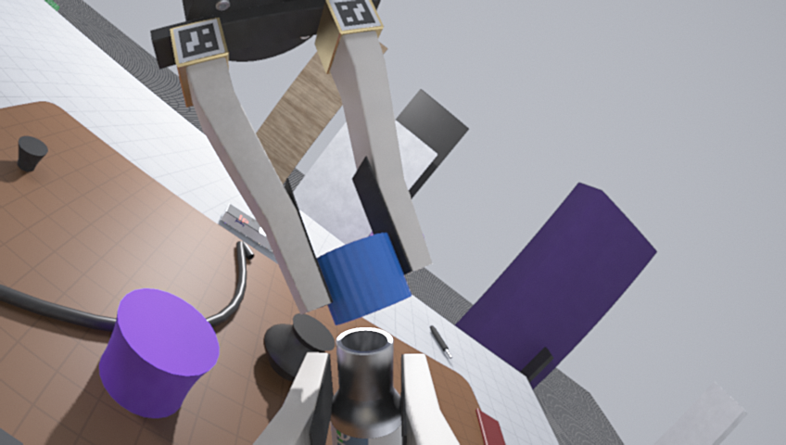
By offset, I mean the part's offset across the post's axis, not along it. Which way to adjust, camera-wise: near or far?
Near.

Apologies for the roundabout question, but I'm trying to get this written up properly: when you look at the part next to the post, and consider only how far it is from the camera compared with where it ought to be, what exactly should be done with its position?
Move it closer to the camera

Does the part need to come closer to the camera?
Yes.

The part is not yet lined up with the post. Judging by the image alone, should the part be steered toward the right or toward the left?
Toward the left

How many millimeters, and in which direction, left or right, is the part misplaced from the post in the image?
3 mm, right

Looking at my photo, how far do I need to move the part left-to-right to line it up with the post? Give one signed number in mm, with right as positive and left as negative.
-3 mm

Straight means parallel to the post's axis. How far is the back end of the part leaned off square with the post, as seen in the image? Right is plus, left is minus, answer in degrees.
-20°

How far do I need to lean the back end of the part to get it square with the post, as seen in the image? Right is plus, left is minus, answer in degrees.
20°

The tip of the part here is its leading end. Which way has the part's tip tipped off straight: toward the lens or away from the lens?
Toward the lens, by 21°.

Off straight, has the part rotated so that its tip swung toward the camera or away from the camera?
Toward the camera
